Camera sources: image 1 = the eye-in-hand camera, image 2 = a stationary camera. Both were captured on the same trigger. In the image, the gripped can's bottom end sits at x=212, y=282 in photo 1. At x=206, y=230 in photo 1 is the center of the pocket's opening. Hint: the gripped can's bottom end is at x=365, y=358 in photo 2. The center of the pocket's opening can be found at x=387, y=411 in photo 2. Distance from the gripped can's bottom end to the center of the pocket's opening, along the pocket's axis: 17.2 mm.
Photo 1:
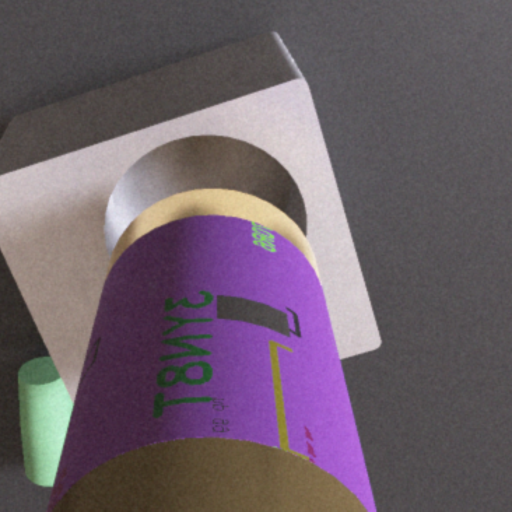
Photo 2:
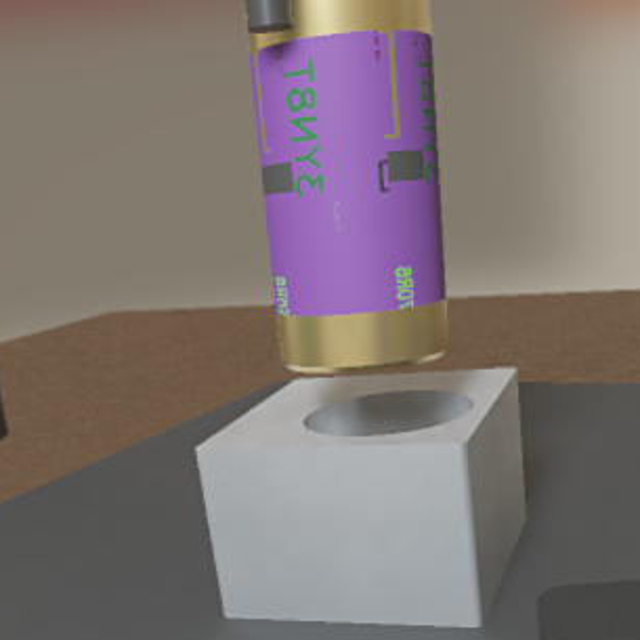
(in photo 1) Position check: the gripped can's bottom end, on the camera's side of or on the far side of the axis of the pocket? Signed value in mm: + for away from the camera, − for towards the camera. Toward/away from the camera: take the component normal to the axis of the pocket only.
6.1

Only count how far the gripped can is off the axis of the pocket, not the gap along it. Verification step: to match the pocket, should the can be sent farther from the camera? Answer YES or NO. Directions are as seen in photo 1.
NO

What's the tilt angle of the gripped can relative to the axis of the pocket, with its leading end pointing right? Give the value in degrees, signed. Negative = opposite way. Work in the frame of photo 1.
3

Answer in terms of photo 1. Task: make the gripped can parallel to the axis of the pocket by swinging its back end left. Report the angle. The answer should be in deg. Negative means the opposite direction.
-3

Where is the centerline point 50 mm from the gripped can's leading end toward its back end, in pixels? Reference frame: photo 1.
x=211, y=407

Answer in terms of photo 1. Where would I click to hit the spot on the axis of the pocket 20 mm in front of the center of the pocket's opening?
x=209, y=266

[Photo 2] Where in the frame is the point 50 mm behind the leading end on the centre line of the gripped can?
x=351, y=194

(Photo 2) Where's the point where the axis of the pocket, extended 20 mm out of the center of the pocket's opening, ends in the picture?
x=381, y=349

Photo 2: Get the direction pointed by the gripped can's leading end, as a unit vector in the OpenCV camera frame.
[0.09, 0.96, 0.28]

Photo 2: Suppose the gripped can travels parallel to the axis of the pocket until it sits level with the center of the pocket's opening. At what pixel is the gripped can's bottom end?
x=370, y=411

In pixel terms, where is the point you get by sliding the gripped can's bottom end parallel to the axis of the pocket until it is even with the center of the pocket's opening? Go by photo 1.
x=208, y=250

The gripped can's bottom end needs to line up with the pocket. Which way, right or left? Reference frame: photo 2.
right

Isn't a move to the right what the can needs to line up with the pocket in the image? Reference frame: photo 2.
Yes

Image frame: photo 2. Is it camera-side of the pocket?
No.
